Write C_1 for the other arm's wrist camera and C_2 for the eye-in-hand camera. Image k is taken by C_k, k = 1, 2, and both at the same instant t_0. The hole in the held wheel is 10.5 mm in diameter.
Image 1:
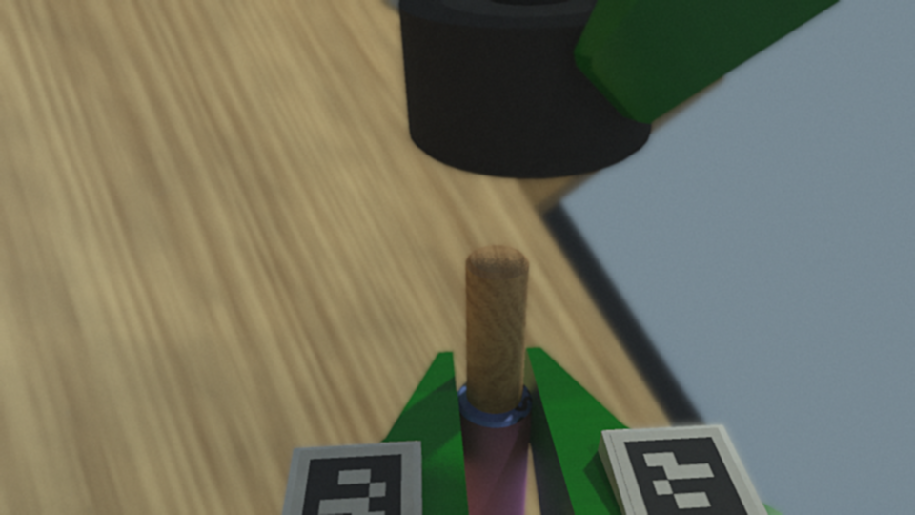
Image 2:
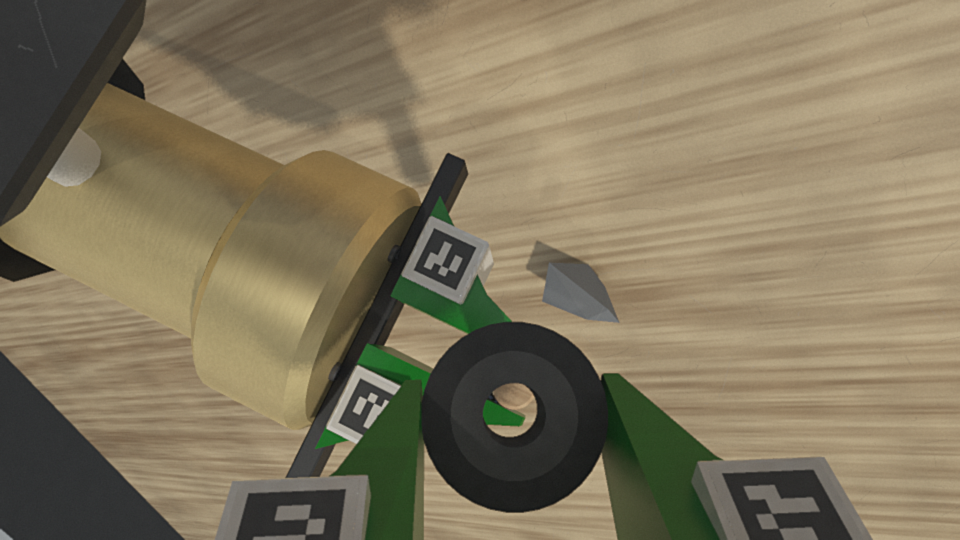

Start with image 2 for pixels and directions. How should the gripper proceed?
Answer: Tilt the held wheel's tail end 2 degrees down in the image, pivoting on its leading end. Move the held wheel 2.7 mm right and 2.4 mm up in the image. Then guide it straight on.
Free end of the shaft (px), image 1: (497, 258)
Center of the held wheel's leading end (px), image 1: (527, 129)
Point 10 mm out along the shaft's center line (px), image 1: (498, 197)
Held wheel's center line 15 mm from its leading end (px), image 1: (530, 9)
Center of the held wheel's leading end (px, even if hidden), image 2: (509, 408)
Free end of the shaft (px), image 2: (514, 387)
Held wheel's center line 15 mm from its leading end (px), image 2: (513, 414)
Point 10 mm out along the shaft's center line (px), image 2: (518, 391)
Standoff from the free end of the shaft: 20.3 mm
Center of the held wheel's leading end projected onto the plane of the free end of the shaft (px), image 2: (502, 398)
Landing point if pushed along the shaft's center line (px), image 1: (521, 262)

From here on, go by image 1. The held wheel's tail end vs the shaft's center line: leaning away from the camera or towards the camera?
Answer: Towards

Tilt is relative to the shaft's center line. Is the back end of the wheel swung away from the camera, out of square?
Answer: No
